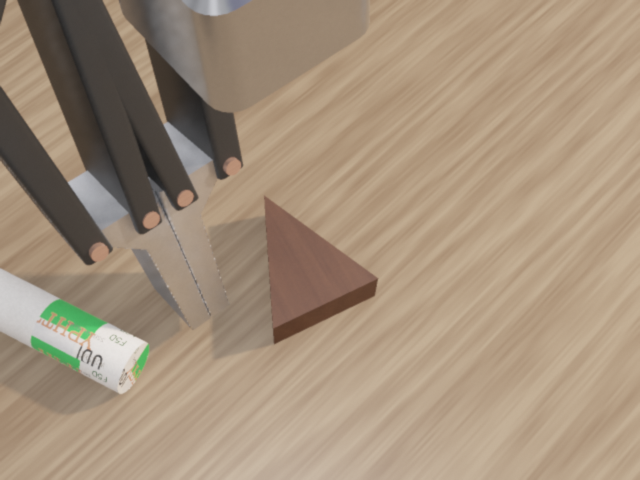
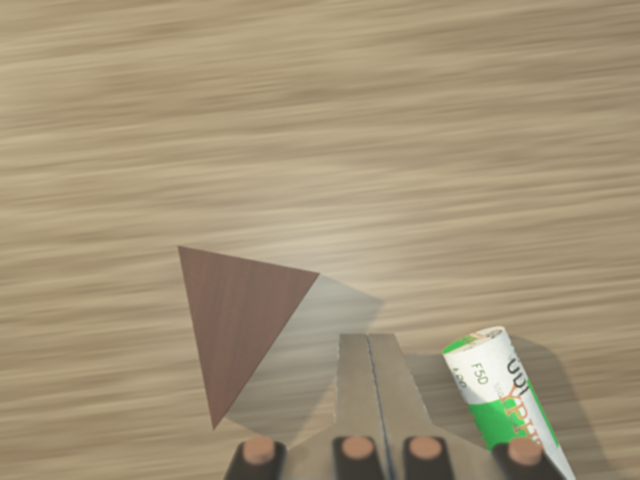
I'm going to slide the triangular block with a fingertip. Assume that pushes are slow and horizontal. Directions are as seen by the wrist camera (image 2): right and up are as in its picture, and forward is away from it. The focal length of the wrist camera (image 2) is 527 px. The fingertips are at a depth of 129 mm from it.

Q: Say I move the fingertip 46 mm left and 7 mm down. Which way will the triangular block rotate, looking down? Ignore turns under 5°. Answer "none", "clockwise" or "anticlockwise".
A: clockwise
